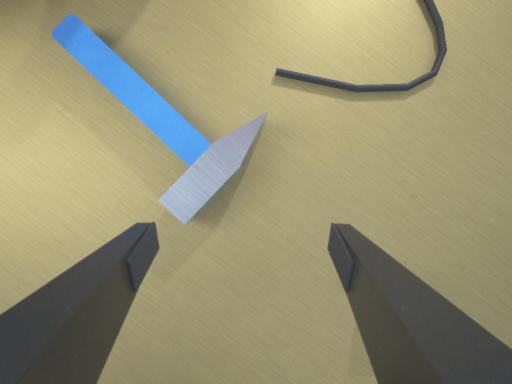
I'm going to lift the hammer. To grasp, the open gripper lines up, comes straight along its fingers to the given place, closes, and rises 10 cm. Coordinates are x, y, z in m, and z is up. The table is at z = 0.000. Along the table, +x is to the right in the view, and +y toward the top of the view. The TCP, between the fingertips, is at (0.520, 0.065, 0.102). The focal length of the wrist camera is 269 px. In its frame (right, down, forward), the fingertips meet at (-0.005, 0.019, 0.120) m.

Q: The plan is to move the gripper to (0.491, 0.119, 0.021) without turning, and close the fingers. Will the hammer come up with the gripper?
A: No.

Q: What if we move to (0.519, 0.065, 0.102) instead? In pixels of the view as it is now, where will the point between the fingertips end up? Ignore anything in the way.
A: (242, 236)

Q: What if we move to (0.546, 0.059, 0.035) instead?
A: (284, 229)
